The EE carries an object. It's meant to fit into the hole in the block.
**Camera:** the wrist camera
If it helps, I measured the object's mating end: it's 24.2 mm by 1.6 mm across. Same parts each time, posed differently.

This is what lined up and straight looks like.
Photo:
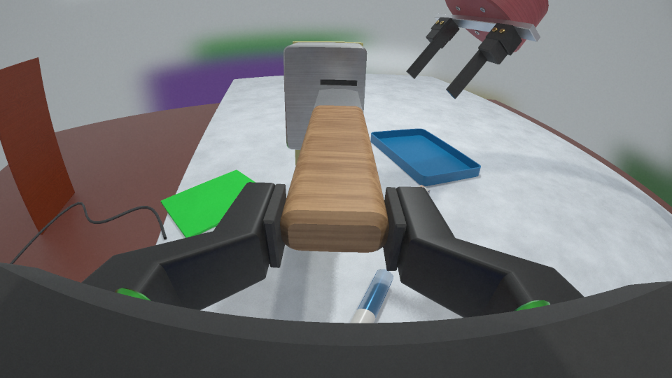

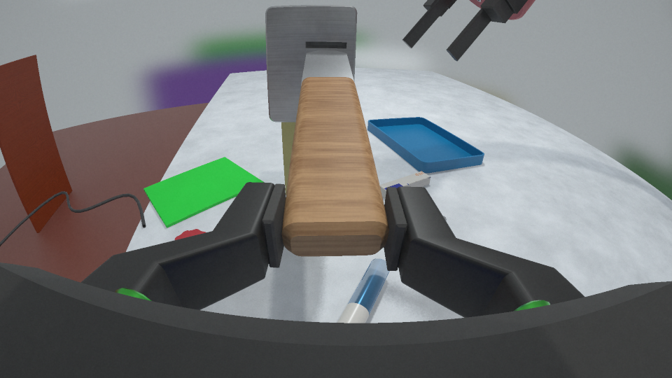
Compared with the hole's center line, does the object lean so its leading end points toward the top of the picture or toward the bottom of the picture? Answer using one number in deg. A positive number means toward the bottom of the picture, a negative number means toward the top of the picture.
-11
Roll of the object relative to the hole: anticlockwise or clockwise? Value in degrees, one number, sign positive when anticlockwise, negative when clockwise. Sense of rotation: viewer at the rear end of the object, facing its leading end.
0
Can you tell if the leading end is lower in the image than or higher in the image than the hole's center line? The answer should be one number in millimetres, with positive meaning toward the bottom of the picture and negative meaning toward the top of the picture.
3.1
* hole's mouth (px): (326, 45)
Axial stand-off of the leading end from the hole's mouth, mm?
Unclear when looking along the axis: about 0 to 14 mm. A side view would settle it.

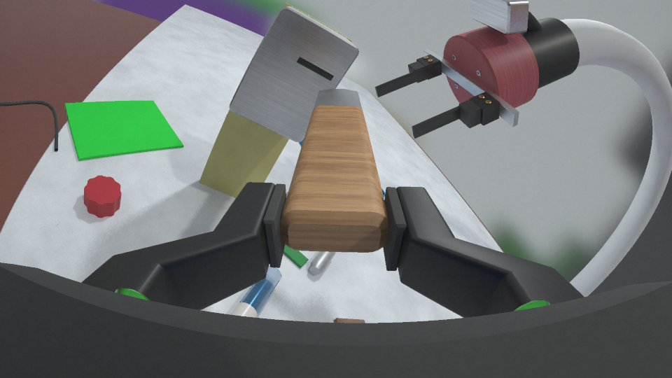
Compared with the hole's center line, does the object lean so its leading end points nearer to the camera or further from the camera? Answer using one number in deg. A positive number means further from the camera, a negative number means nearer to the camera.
7
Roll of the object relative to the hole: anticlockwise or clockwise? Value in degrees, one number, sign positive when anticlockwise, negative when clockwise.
31
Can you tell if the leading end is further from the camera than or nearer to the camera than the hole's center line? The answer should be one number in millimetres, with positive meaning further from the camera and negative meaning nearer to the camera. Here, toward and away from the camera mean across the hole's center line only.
15.6
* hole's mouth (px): (315, 69)
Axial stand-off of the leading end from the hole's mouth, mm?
Unclear when looking along the axis: about 0 to 13 mm. A side view would settle it.
